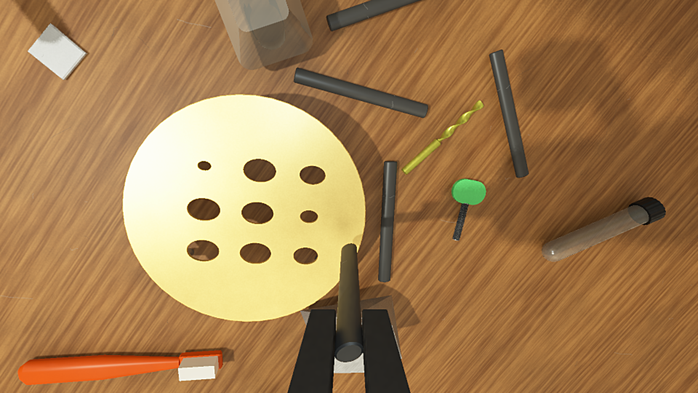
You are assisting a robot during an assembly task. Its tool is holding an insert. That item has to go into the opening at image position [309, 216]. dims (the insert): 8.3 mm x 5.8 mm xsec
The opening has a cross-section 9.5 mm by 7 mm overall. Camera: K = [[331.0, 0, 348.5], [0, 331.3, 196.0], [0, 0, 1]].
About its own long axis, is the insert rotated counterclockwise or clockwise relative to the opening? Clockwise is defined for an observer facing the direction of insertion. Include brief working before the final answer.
Across its tip, its midline runs from (342, 251) to (355, 245)
Matched to the opening, that would run from (342, 248) to (355, 249)
So it's rolled about 31° counterclockwise
Answer: counterclockwise
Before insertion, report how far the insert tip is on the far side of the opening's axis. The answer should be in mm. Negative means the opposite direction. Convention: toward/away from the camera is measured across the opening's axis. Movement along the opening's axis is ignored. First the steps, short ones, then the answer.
Tip at (349, 248), opening at (309, 216)
Gap along the axis ≈ 11.5 mm
Pushed straight in, it lands at (346, 240)
Its miss has a component of 31.0 px away from the camera
Scale that way ≈ 1.79 px/mm
Offset = 31.0 / 1.79 = 17.3 mm
Answer: 17.3
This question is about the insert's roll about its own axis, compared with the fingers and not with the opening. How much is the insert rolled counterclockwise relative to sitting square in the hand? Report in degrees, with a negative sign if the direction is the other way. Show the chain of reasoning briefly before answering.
Across its tip, its midline runs from (342, 251) to (355, 245)
Square in the fingers, that would run from (342, 248) to (356, 248)
So it's rolled about 25° counterclockwise
Answer: 25
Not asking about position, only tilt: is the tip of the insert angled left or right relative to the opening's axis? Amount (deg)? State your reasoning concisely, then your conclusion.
Tip at (349, 248)
50 mm back along its center line: (349, 298)
If it were straight, that would be at (366, 301)
The difference has a component of 16.4 px left
At about 2.78 px/mm, that's 16.4 / 2.78 = 5.9 mm
Its back end leans asin(5.9 / 50) = 7° that way, so its tip points right
Answer: right, 7 deg
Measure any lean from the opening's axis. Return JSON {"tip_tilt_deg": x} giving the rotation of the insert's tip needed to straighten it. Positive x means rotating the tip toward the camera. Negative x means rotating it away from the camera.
{"tip_tilt_deg": 2}
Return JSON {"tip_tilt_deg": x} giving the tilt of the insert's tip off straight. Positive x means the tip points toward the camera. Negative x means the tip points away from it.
{"tip_tilt_deg": -2}
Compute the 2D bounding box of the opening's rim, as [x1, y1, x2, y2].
[299, 210, 318, 223]
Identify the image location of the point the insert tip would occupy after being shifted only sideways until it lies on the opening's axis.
(309, 223)
